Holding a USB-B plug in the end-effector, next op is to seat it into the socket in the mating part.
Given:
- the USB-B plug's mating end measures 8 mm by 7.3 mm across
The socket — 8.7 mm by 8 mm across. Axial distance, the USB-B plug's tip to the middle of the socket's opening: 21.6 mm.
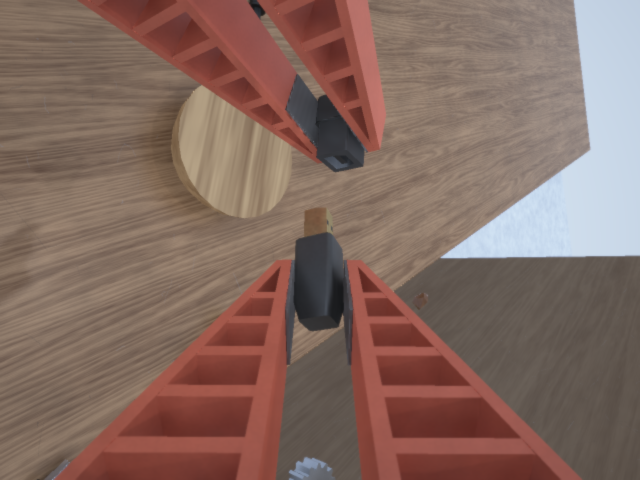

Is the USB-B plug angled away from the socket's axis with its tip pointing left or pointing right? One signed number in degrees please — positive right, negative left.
-5

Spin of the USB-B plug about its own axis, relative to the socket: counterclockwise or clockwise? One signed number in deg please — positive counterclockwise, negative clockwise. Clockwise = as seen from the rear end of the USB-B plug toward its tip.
-11

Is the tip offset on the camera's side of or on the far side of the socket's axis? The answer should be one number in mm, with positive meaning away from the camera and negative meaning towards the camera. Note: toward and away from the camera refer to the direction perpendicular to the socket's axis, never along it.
-2.8

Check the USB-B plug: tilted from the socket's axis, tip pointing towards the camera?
no

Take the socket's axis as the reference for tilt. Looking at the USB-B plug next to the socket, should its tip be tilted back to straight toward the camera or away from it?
Its tip should be tilted back toward the camera.
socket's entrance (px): x=340, y=161
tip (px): x=319, y=214
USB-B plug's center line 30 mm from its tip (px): x=319, y=295
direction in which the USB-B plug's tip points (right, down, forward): [0.00, -0.83, 0.55]
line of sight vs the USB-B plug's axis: 53 degrees
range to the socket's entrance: 15.8 cm
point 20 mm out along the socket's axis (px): x=335, y=214
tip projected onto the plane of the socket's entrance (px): x=325, y=156
